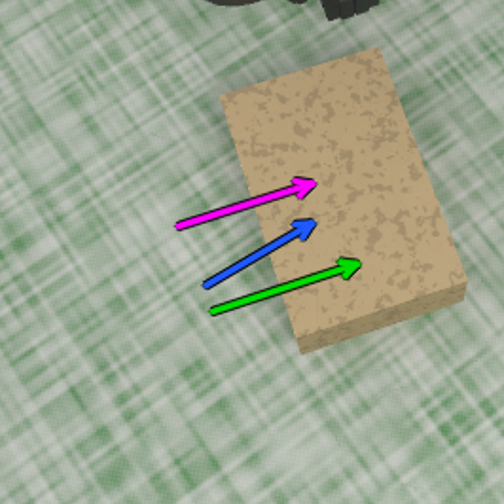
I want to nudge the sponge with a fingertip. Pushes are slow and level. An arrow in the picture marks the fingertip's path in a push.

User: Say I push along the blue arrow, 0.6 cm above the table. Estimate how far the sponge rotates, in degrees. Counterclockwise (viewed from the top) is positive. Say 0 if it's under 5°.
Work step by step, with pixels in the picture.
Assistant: The push goes from (206, 285) to (311, 223).
In the picture, it goes mostly right.
The center of mass is at (340, 197). Projected to the push's height, it's at (341, 204).
The push's line passes through the center of mass.
Pushing right, through the center of mass, slides it with almost no turn.
Answer: 0
